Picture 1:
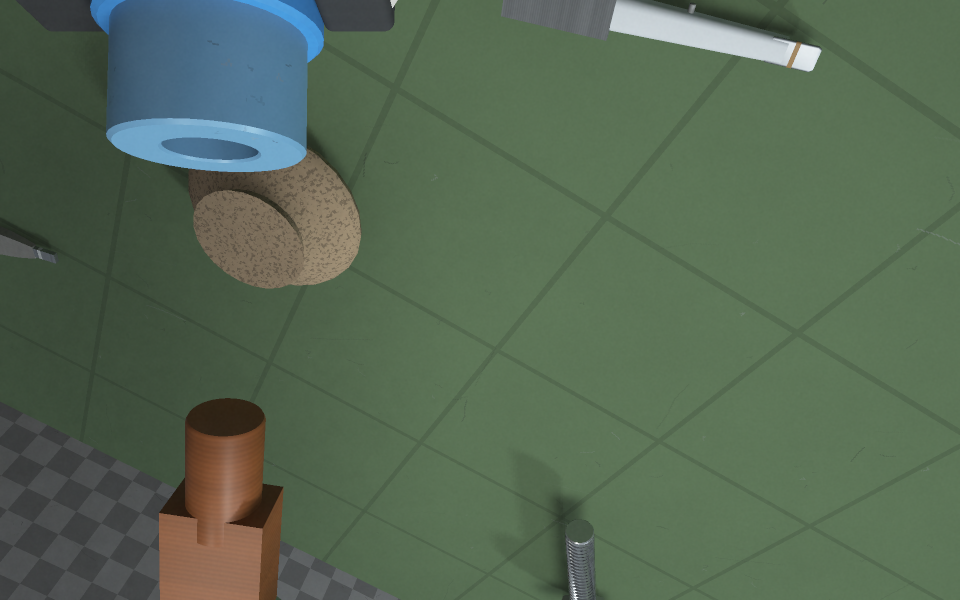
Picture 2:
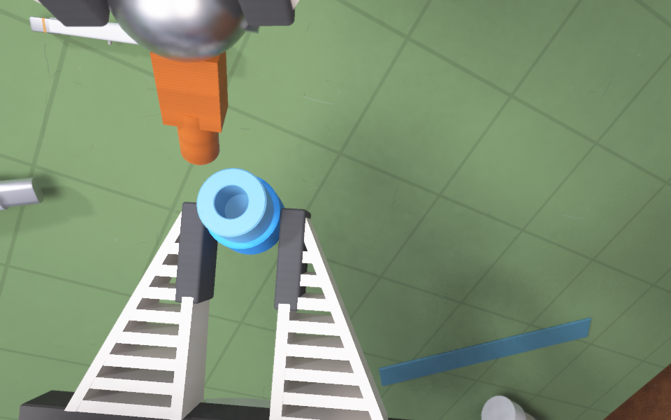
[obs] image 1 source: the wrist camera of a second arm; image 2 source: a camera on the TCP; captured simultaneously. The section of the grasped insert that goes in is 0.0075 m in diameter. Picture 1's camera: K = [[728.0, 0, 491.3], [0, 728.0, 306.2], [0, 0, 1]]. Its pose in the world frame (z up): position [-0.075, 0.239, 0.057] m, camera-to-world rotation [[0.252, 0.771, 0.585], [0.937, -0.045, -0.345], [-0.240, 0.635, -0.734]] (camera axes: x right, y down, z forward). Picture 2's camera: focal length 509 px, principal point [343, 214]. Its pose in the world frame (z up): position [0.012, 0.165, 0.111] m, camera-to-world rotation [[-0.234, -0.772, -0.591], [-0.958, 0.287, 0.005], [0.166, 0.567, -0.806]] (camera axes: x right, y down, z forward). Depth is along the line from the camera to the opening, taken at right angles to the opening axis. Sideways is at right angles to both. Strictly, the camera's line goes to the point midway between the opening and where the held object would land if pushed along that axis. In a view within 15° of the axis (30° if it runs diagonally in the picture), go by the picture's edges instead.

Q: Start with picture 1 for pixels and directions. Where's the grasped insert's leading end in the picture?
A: [226, 416]
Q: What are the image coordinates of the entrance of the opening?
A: [210, 151]
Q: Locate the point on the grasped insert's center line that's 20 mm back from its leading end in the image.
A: [221, 575]
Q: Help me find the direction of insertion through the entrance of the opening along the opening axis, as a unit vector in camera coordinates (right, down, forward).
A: [0.00, -1.00, 0.05]
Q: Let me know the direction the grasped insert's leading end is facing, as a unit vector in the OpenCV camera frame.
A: [0.16, -0.92, -0.37]
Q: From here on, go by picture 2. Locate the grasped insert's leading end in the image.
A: [200, 151]
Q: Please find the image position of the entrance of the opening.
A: [231, 201]
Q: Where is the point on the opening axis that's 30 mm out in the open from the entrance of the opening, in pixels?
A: [191, 166]
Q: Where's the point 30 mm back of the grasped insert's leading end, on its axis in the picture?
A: [186, 18]
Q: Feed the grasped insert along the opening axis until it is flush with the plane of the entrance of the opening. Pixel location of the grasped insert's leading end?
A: [232, 183]
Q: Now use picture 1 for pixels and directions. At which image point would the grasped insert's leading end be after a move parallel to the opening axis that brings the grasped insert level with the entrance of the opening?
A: [231, 162]
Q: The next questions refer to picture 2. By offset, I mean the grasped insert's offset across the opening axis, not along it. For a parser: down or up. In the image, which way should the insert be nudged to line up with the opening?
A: down
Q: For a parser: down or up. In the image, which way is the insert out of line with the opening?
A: up
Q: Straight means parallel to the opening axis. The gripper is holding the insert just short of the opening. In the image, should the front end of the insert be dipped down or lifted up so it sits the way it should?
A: up
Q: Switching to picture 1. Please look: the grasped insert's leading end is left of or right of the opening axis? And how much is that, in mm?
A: Right, 1.8 mm
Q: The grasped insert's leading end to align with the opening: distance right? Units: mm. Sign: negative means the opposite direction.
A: -1.8
